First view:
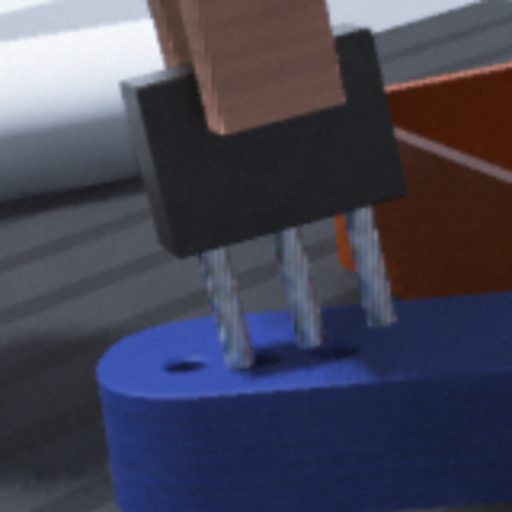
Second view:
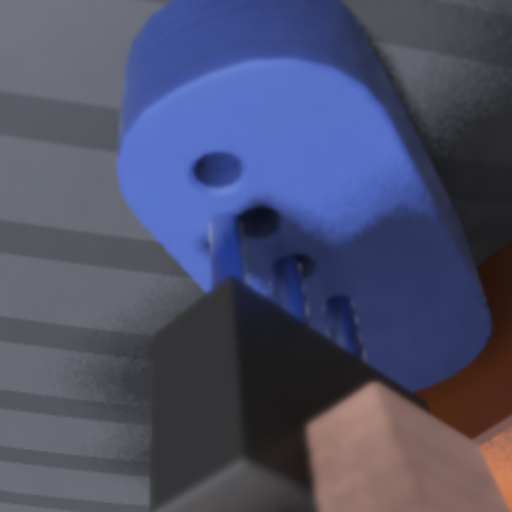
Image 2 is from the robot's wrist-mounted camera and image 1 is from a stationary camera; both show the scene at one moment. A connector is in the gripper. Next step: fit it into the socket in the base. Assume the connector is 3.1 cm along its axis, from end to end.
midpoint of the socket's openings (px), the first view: (261, 357)
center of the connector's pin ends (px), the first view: (312, 343)
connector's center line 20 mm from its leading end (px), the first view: (269, 160)
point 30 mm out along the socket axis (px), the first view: (229, 79)
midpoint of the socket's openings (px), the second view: (259, 226)
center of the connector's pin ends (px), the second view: (284, 268)
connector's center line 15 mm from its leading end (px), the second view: (301, 383)
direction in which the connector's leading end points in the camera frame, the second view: [-0.04, -0.51, 0.86]
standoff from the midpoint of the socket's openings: 1 mm
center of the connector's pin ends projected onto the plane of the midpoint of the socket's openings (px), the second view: (283, 259)
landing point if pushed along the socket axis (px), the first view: (313, 353)
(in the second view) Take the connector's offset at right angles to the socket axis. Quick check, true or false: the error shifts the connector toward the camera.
False
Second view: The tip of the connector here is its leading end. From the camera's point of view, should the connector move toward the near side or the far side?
Toward the near side.
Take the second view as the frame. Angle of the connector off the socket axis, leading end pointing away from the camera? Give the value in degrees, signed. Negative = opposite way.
+8.2
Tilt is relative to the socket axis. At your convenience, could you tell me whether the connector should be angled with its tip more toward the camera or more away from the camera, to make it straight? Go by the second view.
Toward
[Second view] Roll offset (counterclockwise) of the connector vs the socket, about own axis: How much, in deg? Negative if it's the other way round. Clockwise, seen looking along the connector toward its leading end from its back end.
+17.3
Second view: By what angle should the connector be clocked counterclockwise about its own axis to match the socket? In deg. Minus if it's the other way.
-17.3
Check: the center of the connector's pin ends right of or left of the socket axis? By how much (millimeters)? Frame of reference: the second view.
right, 2 mm
